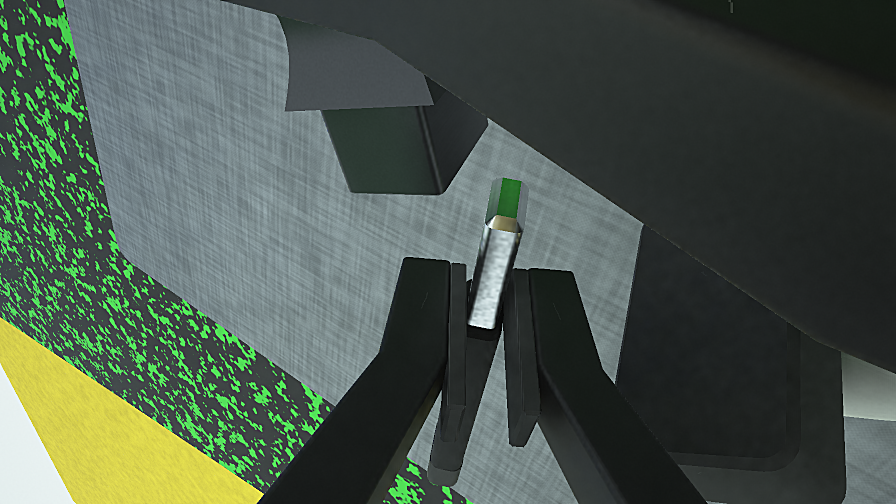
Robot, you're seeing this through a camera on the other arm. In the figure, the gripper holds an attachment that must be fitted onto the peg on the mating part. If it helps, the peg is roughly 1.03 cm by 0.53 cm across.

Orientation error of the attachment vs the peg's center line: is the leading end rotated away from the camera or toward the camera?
toward
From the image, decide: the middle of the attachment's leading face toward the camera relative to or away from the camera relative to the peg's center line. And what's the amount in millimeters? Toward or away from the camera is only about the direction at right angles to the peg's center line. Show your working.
Leading end at (422, 157), peg at (509, 197)
Gap along the axis ≈ 2.9 mm
Pushed straight on, it lands at (420, 174)
Its miss has a component of 8.5 px away from the camera
Scale that way ≈ 4.9 px/mm
Offset = 8.5 / 4.9 = 1.7 mm
Answer: away, 1.7 mm
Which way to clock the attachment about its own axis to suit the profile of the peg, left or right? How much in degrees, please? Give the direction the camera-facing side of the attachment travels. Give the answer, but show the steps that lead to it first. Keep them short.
Across its leading end, its midline runs from (378, 157) to (469, 157)
Matched to the peg, that would run from (375, 162) to (471, 152)
So it's rolled about 10° left
Answer: right, 10 degrees
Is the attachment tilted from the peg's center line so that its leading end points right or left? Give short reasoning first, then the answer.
Leading end at (422, 157)
10 mm back along its center line: (403, 85)
If it were straight, that would be at (427, 91)
The difference has a component of 26.5 px left
At about 8.29 px/mm, that's 26.5 / 8.29 = 3.2 mm
Its rear end leans asin(3.2 / 10) = 19° that way, so its leading end points right
Answer: right
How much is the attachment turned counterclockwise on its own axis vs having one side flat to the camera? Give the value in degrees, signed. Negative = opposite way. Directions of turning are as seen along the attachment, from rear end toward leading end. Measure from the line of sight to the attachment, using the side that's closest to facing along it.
-30
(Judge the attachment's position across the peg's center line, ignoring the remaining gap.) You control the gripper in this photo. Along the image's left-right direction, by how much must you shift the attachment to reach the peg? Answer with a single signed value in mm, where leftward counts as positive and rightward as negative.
-12.3 mm
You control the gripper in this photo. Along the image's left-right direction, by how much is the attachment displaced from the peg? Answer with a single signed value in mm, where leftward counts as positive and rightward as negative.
+12.3 mm
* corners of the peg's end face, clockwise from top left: (502, 177), (521, 180), (516, 219), (496, 215)
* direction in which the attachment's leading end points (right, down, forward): [0.20, 0.78, 0.59]
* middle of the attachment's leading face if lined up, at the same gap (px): (513, 180)
